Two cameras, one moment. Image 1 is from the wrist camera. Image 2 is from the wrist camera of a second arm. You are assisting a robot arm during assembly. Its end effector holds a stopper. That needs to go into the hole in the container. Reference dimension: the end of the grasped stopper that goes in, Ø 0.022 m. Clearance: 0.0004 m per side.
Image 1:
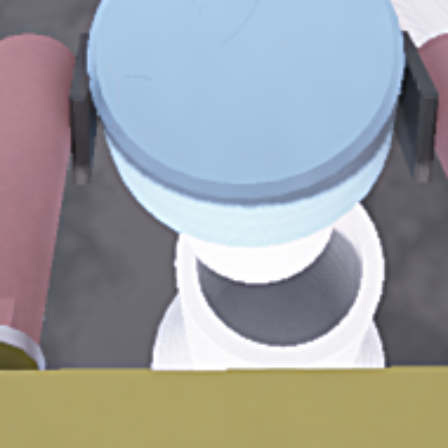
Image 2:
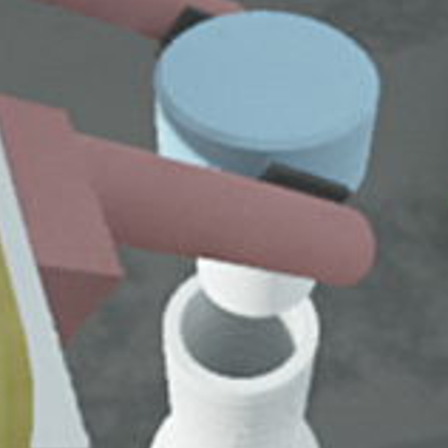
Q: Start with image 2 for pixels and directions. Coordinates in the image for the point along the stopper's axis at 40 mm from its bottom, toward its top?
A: (266, 89)

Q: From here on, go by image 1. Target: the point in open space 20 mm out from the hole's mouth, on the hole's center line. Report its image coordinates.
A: (284, 213)

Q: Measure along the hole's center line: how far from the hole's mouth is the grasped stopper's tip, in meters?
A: 0.0117 m

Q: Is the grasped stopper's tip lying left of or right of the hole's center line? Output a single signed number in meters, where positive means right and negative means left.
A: -0.0035

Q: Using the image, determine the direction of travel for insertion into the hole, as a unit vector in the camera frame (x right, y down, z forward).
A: [0.05, 0.50, 0.86]

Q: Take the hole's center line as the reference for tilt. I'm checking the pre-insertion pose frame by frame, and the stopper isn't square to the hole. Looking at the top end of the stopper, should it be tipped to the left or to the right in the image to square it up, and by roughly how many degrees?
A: To the right, about 2.6°

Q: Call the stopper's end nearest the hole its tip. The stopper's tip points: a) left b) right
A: b

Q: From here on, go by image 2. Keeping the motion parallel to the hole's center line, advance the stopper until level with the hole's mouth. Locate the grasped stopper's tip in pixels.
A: (255, 306)

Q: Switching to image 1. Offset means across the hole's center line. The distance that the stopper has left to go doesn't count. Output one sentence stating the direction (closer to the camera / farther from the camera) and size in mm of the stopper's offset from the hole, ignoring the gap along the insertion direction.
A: The stopper is 3.7 mm farther from the camera.

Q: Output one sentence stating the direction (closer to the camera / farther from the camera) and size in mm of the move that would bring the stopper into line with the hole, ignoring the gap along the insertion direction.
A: Move it 3.7 mm closer to the camera.

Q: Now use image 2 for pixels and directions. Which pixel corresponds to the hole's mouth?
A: (240, 325)

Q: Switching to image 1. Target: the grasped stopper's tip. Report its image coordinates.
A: (256, 204)

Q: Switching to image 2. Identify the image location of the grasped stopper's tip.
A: (257, 269)

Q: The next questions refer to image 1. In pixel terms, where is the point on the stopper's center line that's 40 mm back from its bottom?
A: (244, 60)

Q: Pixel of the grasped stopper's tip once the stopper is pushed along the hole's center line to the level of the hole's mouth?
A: (255, 233)

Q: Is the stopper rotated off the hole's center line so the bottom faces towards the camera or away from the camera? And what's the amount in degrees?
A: towards, 0.8°

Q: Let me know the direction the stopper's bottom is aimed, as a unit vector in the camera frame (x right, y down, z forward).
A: [0.10, 0.52, 0.85]

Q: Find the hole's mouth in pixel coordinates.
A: (279, 261)

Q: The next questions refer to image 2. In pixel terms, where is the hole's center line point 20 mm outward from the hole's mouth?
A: (242, 259)

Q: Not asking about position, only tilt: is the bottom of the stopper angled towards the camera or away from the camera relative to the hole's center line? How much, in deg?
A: towards, 2.7°

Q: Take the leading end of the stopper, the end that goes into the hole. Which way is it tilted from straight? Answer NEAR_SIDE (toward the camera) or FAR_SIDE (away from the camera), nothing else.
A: NEAR_SIDE
